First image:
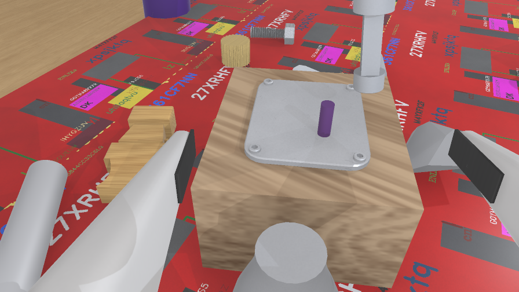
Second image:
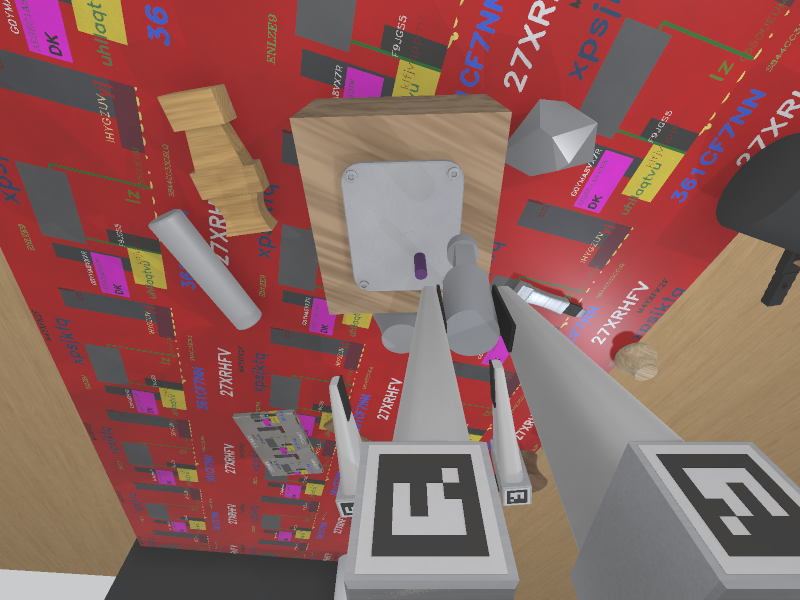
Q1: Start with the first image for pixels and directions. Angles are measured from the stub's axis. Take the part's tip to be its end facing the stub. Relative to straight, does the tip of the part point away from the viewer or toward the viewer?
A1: toward
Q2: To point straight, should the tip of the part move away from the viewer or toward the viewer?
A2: away
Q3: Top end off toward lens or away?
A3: away
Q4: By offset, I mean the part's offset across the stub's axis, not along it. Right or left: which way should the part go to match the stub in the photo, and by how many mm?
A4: Left, 16.8 mm
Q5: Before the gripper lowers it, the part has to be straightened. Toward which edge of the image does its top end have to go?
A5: Right
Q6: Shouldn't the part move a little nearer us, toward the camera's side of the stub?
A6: Yes
